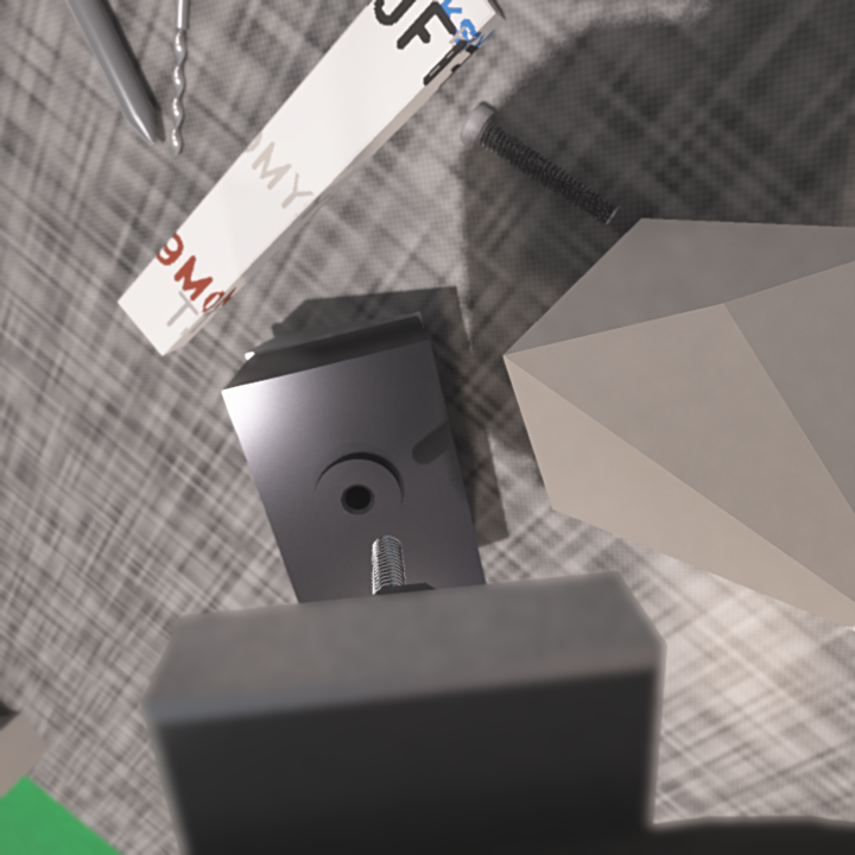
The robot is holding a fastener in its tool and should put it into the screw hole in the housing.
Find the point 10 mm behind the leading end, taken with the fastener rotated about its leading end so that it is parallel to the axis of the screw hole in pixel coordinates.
(388, 575)
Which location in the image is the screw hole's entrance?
(357, 499)
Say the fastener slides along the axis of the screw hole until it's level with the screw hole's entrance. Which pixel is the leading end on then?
(383, 489)
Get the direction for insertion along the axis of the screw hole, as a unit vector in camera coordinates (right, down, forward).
[-0.10, -0.32, 0.94]
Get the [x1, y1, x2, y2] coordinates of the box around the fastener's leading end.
[372, 534, 401, 560]
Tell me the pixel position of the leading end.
(387, 547)
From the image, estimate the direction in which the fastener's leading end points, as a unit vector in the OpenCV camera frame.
[-0.10, -0.32, 0.94]
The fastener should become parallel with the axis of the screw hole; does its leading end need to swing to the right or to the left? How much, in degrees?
0°
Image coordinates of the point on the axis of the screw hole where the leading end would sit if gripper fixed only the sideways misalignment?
(356, 559)
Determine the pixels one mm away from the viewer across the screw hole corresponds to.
3.8
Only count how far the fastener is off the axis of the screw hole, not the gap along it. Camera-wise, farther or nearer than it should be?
Nearer
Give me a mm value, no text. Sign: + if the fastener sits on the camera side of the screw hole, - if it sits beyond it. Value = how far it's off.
2.4
